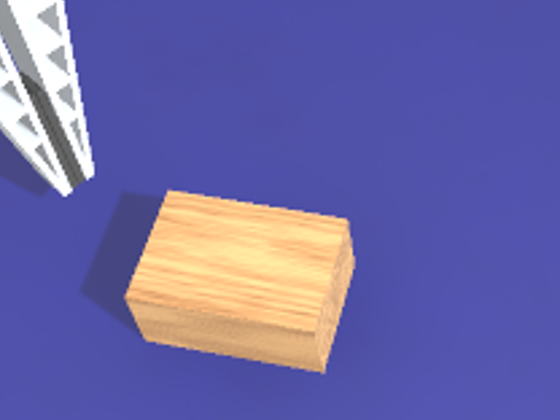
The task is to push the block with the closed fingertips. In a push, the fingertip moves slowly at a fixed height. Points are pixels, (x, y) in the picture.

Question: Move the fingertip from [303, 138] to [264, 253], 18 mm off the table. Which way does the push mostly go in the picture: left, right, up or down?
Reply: down

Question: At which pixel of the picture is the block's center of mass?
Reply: [245, 280]

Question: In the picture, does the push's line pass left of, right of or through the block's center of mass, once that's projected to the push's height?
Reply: Right of it

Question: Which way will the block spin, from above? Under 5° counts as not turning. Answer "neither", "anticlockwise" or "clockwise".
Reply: clockwise
